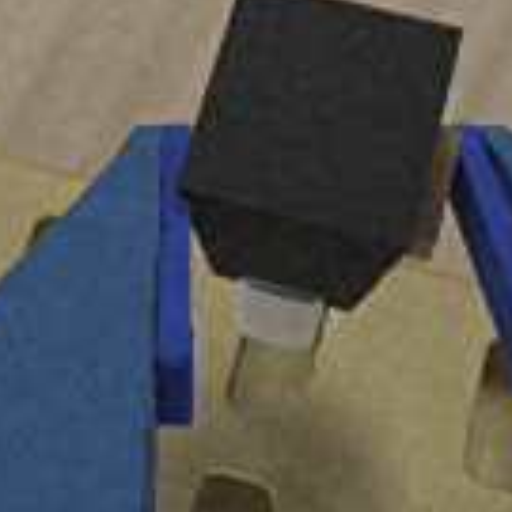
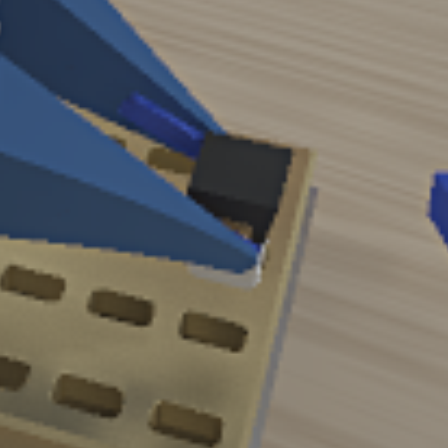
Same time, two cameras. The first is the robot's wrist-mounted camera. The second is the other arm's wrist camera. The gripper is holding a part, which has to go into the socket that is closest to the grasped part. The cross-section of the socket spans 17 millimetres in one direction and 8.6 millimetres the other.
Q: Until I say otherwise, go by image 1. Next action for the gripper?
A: It's lined up and straight, so slide it straight in.

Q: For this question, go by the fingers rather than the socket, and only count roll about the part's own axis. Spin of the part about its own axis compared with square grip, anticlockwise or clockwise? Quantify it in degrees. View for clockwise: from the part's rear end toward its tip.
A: Clockwise, 16 degrees

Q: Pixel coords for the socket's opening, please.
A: (278, 347)

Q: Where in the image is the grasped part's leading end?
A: (291, 268)

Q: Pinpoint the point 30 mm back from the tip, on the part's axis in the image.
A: (317, 133)

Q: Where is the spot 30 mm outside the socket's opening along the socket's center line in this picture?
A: (296, 249)

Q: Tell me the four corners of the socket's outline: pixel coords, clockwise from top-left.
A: (261, 270), (332, 289), (296, 428), (221, 406)

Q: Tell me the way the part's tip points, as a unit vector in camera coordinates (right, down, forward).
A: [0.00, 0.42, 0.91]

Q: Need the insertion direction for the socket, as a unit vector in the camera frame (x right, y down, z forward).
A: [0.00, 0.43, 0.90]

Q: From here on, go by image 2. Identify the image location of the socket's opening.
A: (212, 330)

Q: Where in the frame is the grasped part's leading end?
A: (224, 270)

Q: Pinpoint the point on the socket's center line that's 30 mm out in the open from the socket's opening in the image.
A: (225, 256)

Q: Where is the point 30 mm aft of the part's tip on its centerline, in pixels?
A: (239, 183)

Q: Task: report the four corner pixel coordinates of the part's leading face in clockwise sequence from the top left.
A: (195, 250), (259, 266), (253, 291), (188, 274)

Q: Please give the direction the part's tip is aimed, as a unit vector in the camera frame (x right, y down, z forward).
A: [-0.02, 0.67, 0.75]

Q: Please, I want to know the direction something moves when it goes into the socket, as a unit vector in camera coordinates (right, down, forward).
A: [-0.02, 0.67, 0.74]

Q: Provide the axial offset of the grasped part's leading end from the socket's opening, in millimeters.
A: 24 mm

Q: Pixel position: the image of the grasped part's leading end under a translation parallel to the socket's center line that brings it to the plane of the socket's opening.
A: (213, 330)

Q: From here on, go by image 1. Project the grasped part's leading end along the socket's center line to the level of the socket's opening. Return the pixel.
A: (277, 345)
